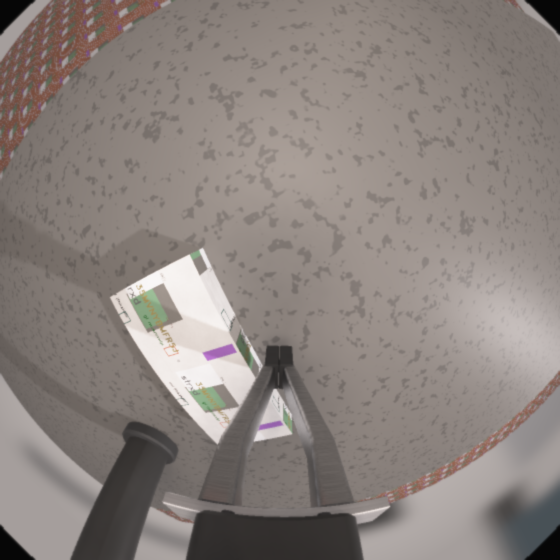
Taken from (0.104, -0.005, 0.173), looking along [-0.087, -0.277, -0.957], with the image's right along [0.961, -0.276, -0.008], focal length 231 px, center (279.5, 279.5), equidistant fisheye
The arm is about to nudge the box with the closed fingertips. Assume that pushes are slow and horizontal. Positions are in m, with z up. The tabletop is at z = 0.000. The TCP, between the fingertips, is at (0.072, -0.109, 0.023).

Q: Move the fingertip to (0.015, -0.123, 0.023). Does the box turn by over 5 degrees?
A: Yes.
